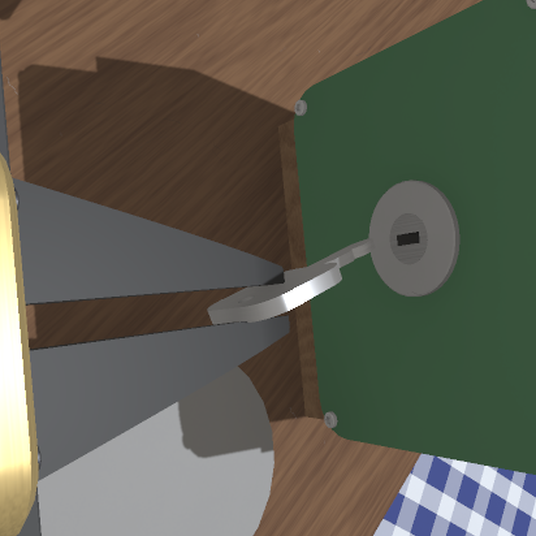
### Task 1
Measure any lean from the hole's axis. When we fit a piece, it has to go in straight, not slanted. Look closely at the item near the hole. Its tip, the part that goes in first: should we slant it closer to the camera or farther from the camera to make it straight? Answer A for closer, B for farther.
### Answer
A
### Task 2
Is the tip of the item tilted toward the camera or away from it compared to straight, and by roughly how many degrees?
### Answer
Away from the camera, 5°
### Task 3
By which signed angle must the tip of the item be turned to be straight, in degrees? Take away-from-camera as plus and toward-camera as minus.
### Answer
-5°
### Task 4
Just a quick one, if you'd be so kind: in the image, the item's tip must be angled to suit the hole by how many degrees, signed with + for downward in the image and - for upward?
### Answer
+17°
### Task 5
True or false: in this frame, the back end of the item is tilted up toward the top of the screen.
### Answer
False
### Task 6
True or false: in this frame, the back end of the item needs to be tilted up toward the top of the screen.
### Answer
True
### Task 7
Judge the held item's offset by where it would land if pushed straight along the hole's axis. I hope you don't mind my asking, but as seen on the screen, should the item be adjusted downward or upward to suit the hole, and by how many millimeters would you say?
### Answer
Upward, 1 mm
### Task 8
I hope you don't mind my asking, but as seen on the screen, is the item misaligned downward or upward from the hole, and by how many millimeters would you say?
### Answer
Downward, 1 mm
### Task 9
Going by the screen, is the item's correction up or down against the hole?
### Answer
The correction is up on the screen.
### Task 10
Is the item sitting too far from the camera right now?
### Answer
Yes
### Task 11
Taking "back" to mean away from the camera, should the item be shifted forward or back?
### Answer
forward
